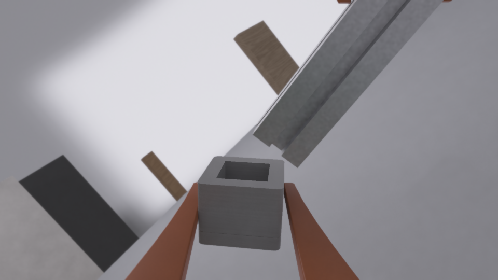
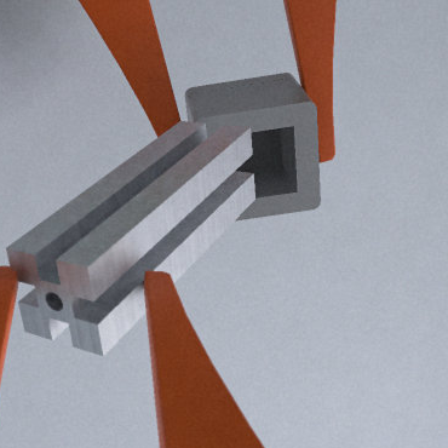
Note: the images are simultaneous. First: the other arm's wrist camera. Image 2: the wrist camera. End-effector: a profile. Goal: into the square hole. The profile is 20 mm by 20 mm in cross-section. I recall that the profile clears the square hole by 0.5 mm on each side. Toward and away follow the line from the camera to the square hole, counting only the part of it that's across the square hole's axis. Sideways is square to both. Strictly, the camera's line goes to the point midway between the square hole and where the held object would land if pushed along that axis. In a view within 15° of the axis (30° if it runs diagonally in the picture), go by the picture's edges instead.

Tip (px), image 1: (276, 143)
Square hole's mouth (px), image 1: (244, 170)
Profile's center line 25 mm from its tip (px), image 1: (318, 90)
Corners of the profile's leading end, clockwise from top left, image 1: (258, 121), (296, 150), (297, 168), (252, 134)
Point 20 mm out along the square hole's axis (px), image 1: (245, 125)
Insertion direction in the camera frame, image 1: [-0.03, 0.96, 0.27]
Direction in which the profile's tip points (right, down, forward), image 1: [-0.58, 0.75, 0.31]
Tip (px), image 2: (217, 159)
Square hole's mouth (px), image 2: (259, 165)
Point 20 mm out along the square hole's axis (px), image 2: (273, 196)
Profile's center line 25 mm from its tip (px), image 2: (170, 200)
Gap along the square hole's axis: 17 mm
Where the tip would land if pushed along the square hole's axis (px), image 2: (209, 135)
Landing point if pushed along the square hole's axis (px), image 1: (274, 182)
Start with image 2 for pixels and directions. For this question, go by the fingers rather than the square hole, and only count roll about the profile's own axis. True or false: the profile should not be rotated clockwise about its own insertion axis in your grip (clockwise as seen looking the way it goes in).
False
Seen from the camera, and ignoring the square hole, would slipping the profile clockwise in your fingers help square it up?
Yes
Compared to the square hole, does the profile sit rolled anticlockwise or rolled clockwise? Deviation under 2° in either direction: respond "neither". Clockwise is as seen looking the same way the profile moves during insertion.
neither
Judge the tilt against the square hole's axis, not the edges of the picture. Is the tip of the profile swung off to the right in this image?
Yes.
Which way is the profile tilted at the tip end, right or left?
Right
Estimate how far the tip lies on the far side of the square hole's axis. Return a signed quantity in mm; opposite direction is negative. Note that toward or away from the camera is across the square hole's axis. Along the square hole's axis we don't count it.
-14
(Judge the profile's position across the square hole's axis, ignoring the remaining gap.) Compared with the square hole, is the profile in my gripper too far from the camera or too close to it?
It's too close to the camera.
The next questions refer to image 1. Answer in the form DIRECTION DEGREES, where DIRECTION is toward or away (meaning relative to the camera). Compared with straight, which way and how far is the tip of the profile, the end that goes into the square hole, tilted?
away 5
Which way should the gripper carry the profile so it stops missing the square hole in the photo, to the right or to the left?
It should carry it to the left.
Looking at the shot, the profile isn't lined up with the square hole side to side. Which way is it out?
Right
